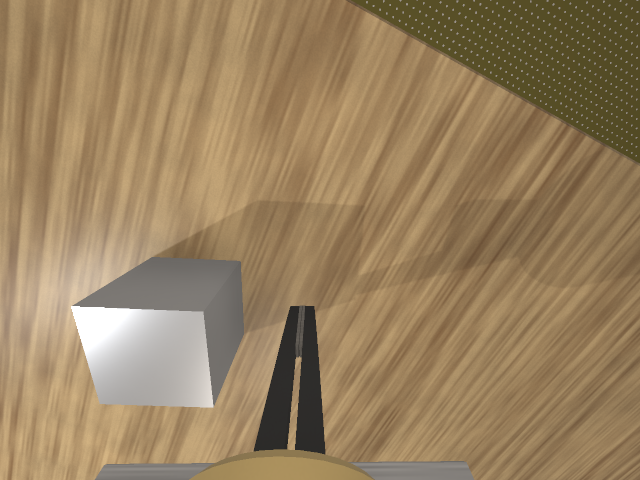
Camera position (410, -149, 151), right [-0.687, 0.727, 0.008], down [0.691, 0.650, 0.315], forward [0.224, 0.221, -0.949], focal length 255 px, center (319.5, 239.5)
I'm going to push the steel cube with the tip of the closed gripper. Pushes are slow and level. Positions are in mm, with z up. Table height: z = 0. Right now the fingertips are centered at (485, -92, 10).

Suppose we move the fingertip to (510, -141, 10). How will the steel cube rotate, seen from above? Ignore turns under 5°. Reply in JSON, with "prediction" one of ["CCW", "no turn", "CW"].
{"prediction": "CCW"}

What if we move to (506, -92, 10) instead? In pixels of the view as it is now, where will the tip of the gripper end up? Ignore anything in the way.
(280, 330)
